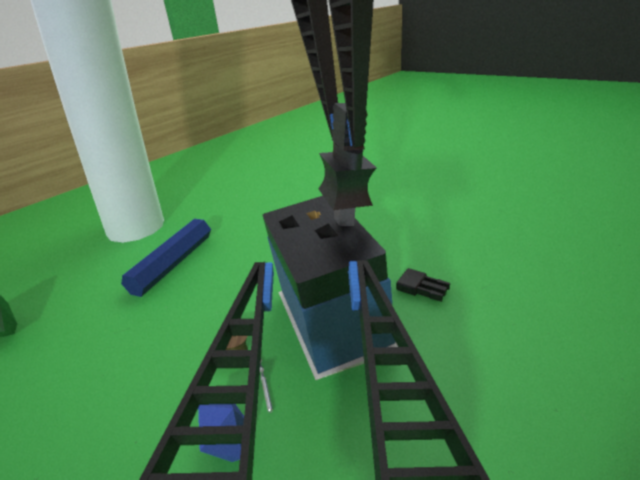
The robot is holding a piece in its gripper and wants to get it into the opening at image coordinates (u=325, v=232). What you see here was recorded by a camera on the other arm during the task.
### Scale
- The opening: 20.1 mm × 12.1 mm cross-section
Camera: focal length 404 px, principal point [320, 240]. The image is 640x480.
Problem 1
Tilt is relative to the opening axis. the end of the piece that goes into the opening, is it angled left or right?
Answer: left

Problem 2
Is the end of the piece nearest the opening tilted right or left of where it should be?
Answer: left

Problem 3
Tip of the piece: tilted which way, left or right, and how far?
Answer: 10° to the left

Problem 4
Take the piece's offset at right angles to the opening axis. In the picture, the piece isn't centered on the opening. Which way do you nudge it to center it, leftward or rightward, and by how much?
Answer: Leftward, 13.4 mm

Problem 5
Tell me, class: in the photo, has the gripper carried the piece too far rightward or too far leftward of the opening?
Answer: It has carried it too far rightward.

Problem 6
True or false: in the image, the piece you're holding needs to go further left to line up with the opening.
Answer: True

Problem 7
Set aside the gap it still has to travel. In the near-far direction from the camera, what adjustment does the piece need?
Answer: Move it nearer the camera.

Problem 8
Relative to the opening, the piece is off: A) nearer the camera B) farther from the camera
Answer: B
